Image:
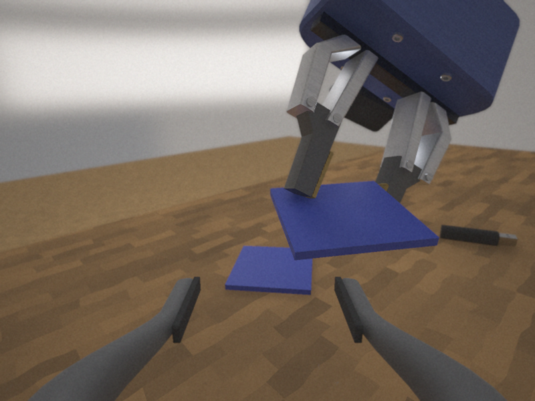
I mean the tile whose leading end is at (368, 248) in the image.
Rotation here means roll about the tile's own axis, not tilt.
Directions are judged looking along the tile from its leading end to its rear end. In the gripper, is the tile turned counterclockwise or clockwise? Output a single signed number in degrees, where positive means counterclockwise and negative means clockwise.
32
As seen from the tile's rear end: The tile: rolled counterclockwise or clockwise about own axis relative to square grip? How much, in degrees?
32° clockwise
